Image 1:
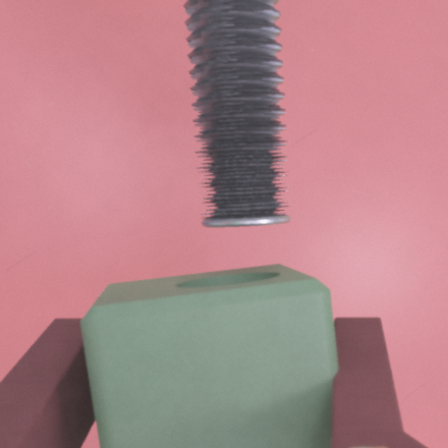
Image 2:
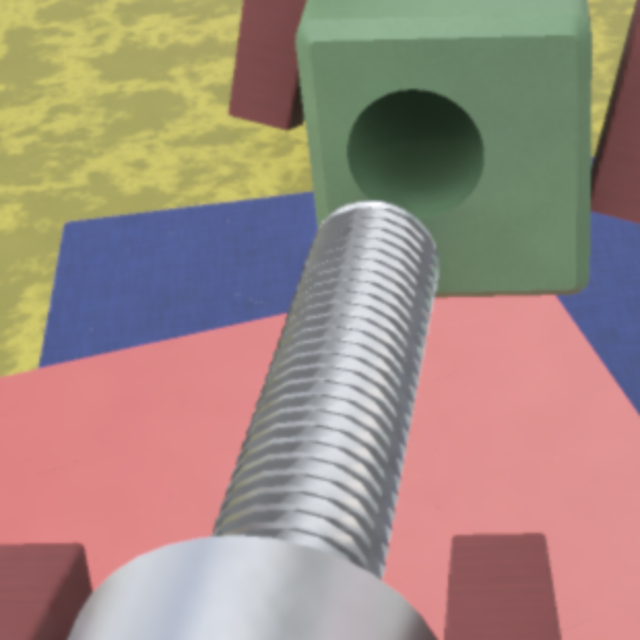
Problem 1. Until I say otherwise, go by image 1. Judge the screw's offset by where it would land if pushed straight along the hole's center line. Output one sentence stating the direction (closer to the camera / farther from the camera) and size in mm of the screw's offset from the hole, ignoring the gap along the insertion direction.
The screw is 12.3 mm farther from the camera.
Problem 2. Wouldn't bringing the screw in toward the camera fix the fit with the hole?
Yes
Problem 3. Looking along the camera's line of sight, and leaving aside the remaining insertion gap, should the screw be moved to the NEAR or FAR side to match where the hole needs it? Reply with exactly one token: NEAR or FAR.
NEAR
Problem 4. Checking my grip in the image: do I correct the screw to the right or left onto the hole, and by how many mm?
Left, 5.1 mm
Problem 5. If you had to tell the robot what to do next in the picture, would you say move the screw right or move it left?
I'd say move it left.
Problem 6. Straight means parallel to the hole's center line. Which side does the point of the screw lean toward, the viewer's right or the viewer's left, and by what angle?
The viewer's left, 3°
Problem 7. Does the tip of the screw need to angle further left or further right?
Further right
